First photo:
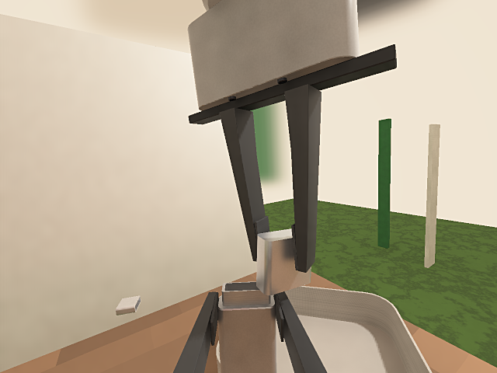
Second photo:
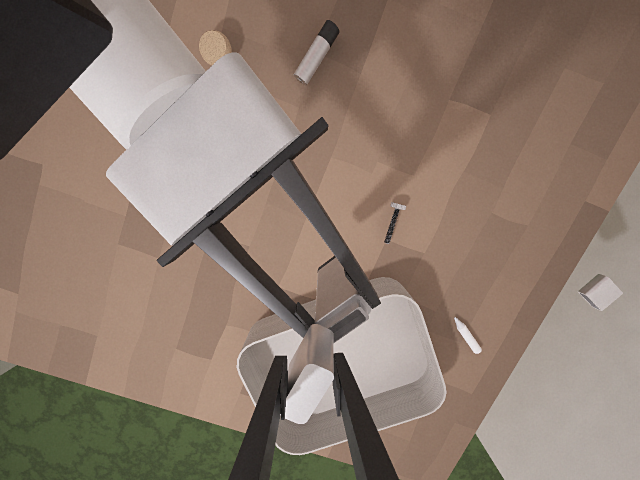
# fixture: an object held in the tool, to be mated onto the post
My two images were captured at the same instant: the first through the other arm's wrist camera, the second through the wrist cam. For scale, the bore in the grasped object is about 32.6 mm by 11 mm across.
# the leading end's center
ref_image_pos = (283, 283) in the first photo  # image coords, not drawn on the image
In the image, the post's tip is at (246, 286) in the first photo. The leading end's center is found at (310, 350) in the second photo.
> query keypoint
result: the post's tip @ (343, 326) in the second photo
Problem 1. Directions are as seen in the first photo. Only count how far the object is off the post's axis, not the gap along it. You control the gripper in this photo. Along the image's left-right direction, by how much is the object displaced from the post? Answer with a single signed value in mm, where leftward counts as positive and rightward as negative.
-25.6 mm
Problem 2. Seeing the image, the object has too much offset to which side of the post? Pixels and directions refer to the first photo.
The right
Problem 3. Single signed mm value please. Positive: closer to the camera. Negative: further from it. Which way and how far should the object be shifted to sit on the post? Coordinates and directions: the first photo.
2.0
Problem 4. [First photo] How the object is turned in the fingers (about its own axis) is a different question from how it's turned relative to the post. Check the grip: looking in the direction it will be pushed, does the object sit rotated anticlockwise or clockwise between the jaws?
It sits rotated clockwise between the jaws.
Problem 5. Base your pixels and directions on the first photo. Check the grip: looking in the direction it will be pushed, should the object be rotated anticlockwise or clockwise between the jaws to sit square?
It should be rotated anticlockwise between the jaws.
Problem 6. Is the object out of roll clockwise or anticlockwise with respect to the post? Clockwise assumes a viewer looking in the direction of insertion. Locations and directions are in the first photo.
Anticlockwise
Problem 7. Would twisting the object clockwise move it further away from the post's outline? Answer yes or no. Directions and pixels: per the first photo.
No
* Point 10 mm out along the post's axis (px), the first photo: (245, 272)
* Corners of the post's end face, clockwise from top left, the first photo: (222, 282), (268, 280), (270, 289), (221, 291)
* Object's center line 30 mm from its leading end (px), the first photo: (285, 240)
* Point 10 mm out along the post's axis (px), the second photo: (345, 336)
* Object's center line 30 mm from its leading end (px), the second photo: (306, 388)
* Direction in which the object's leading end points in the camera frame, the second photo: [0.04, -0.27, 0.96]
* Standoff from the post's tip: 1.0 mm
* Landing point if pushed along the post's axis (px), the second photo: (311, 349)
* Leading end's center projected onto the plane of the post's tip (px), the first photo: (283, 284)
